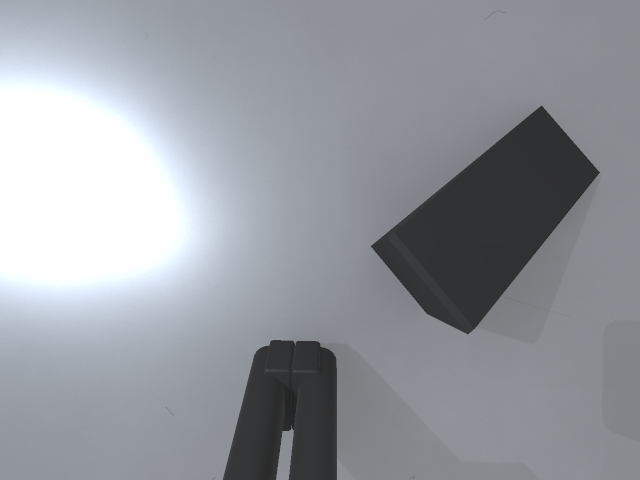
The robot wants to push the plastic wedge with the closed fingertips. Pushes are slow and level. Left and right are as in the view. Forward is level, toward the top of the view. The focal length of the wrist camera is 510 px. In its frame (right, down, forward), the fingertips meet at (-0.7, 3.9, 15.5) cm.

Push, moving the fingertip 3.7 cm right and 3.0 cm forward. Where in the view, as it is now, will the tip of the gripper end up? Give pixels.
(415, 270)

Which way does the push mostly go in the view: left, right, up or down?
right

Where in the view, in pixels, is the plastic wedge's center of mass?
(472, 226)

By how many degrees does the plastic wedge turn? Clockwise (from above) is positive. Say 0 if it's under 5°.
0
